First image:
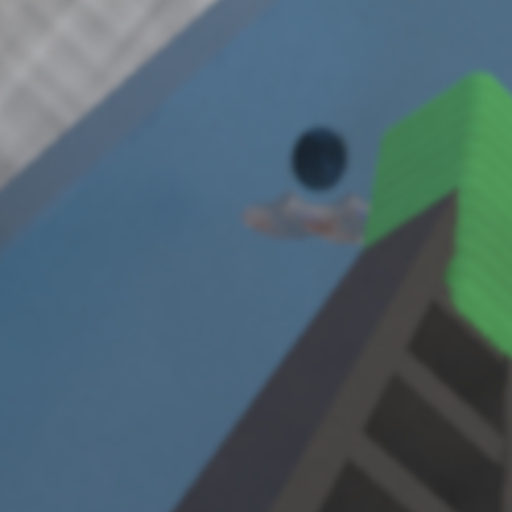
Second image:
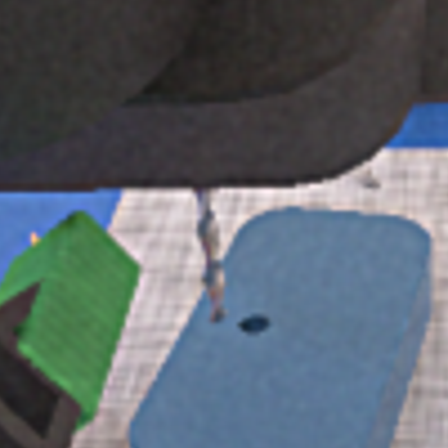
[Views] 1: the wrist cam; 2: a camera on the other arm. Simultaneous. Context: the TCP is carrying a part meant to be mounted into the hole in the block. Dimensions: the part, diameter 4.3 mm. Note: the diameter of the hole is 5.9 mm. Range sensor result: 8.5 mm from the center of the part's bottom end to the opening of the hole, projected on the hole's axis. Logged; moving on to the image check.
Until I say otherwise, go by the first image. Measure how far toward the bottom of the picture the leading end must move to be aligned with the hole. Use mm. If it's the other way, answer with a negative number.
-4.9

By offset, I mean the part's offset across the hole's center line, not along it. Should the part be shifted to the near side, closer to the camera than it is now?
No

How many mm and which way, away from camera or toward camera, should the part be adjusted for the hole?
10.3 mm away from the camera.
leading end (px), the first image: (262, 213)
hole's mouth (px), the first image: (321, 159)
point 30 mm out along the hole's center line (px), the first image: (500, 158)
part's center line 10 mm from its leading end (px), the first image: (318, 216)
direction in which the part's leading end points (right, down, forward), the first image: [-0.57, 0.13, 0.81]
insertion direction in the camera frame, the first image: [-0.57, 0.13, 0.81]
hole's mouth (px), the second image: (254, 323)
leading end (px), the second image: (218, 318)
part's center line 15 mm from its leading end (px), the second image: (209, 251)
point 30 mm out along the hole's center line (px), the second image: (241, 192)
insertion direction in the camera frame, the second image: [0.06, 0.83, 0.55]
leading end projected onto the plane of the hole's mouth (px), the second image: (222, 354)
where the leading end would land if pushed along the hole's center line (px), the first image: (219, 211)
